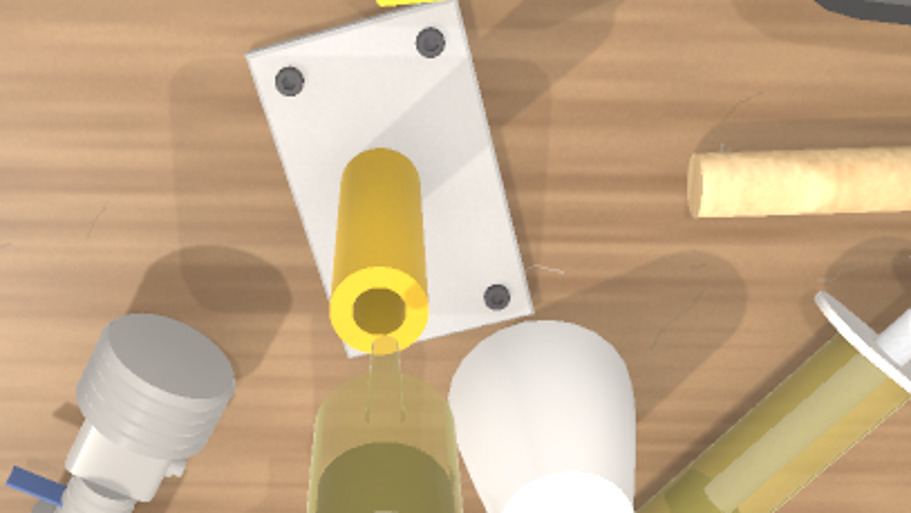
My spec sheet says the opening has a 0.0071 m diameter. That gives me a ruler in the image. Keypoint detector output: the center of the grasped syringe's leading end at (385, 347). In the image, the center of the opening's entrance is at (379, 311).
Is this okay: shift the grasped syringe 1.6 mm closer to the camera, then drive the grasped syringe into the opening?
Yes. It's already straight, so go ahead.
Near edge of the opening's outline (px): (379, 287)
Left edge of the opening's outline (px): (352, 311)
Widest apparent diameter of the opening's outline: 54 px
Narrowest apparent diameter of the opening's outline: 48 px
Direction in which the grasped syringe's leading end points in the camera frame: [0.00, -0.49, 0.87]
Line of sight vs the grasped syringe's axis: 30°
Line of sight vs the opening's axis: 28°
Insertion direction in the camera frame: [0.00, -0.49, 0.87]
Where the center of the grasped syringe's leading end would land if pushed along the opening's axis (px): (385, 322)
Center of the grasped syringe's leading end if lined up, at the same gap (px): (379, 335)
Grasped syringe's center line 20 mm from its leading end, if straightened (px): (385, 436)
